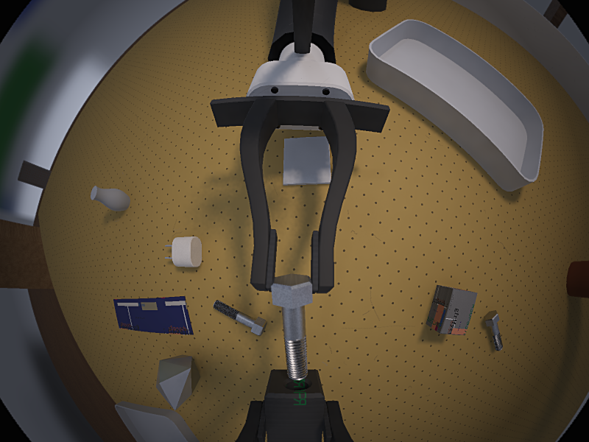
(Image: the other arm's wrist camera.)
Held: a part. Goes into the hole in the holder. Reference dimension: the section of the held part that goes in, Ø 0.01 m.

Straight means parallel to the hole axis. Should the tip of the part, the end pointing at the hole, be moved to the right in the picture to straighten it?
No
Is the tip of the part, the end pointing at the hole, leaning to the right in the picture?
Yes
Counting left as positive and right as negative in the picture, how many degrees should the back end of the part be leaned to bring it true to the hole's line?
-3°
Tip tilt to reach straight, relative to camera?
16° toward the camera.
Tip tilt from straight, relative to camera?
16° away from the camera.
